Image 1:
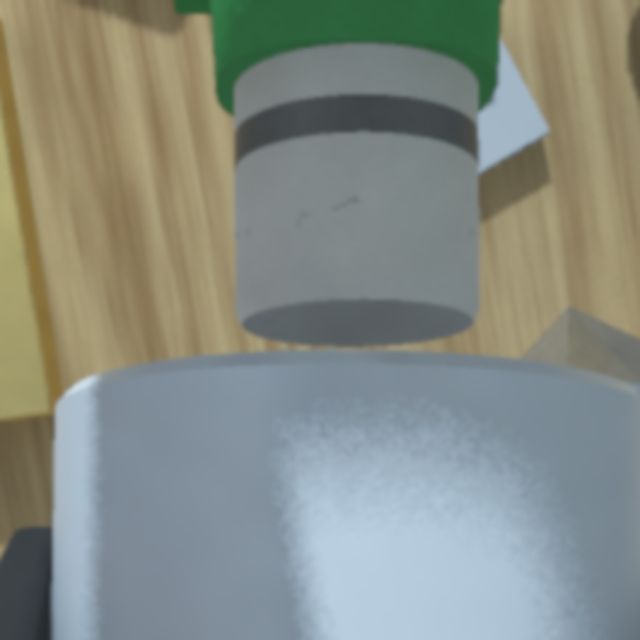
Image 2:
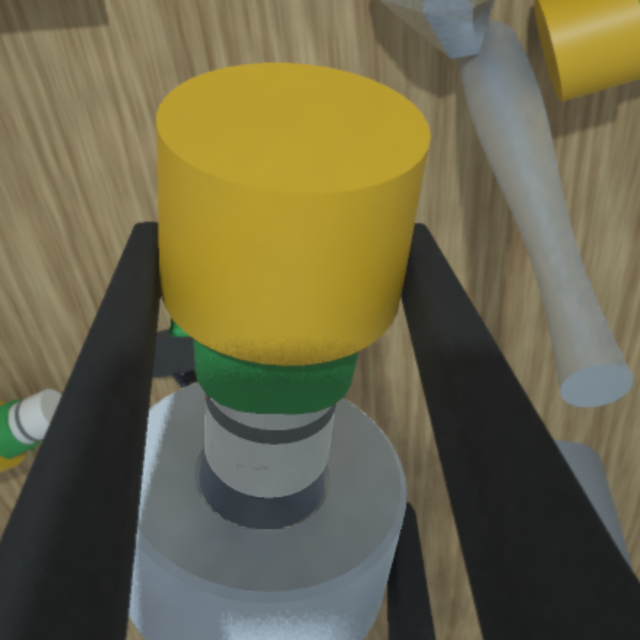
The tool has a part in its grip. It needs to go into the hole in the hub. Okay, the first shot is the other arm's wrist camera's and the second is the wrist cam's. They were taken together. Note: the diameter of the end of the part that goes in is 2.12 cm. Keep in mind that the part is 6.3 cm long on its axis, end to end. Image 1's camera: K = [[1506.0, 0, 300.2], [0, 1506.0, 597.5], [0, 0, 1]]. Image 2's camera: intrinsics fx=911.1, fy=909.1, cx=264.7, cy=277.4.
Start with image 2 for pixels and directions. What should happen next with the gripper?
It's lined up and straight, so push it straight in.
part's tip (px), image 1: (357, 324)
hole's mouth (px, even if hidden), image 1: (353, 401)
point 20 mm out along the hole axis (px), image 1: (356, 174)
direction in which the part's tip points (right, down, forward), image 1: [0.01, 1.00, -0.03]
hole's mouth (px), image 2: (262, 474)
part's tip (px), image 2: (266, 450)
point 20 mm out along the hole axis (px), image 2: (271, 392)
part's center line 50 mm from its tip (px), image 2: (286, 204)
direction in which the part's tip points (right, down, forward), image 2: [-0.05, 0.79, 0.61]
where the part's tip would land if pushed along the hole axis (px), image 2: (263, 476)
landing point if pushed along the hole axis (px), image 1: (356, 400)
